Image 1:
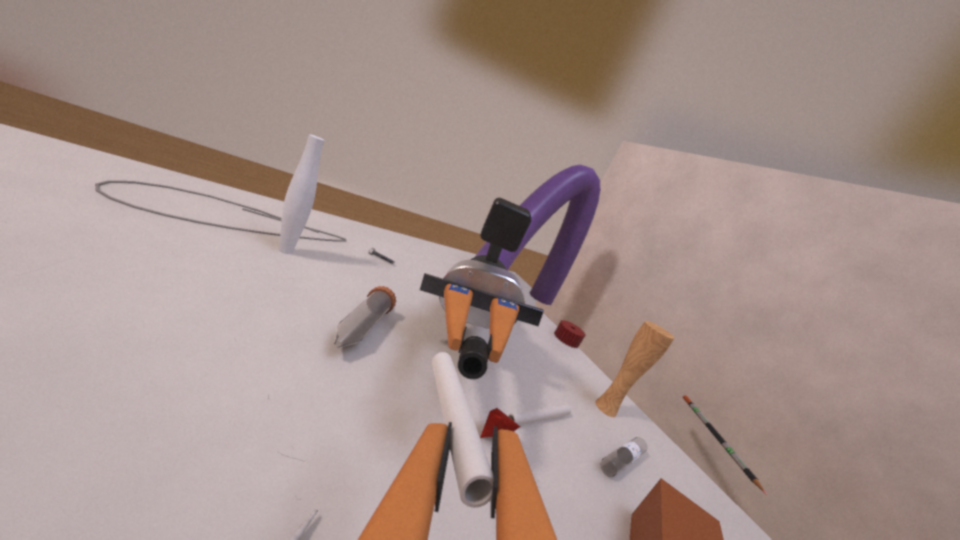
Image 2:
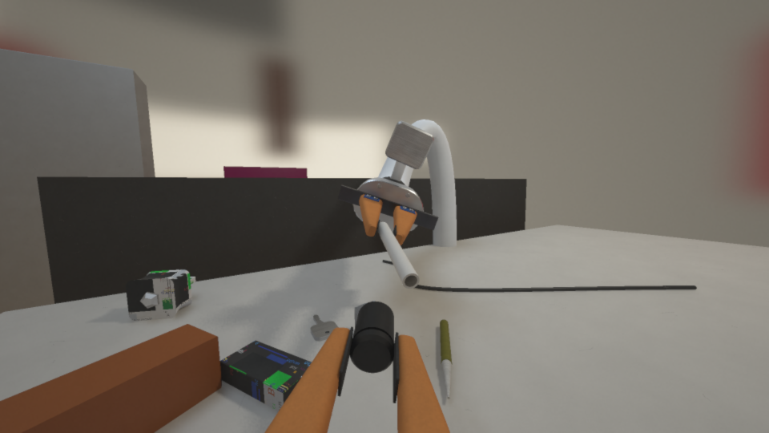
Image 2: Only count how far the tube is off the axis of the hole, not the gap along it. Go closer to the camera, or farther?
Farther.
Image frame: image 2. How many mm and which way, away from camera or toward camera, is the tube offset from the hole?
6.7 mm toward the camera.
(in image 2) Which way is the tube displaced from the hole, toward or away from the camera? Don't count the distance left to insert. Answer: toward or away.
toward
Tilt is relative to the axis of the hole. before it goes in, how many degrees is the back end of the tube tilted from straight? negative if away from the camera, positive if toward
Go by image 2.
+7.7°
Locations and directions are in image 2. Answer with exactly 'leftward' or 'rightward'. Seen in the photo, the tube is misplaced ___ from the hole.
rightward
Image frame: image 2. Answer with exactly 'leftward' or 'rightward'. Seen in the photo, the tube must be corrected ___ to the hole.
leftward
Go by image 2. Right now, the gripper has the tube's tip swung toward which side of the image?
Right
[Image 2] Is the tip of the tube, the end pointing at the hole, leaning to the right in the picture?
Yes
